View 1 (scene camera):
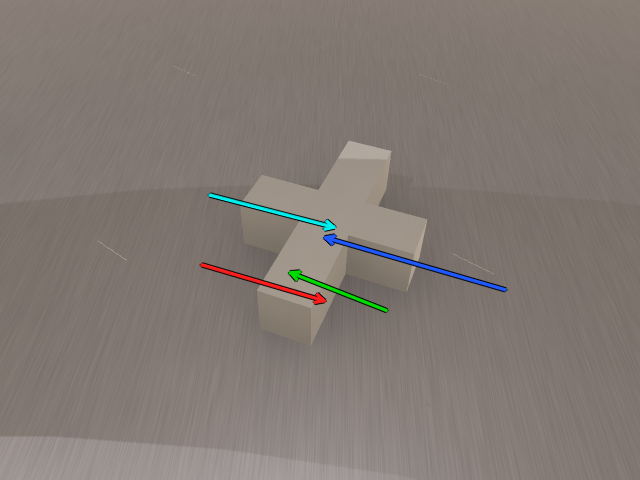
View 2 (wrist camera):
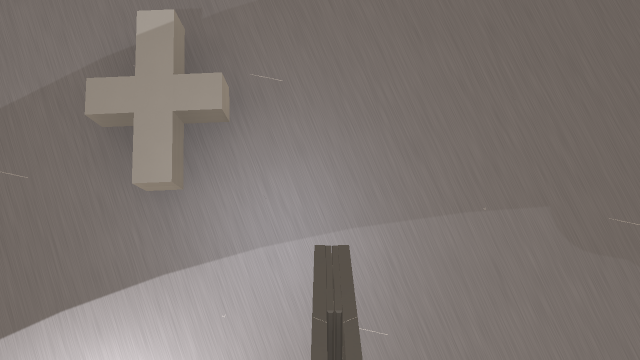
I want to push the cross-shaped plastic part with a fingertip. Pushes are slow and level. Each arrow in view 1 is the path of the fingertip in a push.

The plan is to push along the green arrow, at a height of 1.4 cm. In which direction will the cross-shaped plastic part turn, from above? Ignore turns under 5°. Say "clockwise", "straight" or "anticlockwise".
clockwise

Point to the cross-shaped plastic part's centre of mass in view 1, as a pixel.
(331, 231)
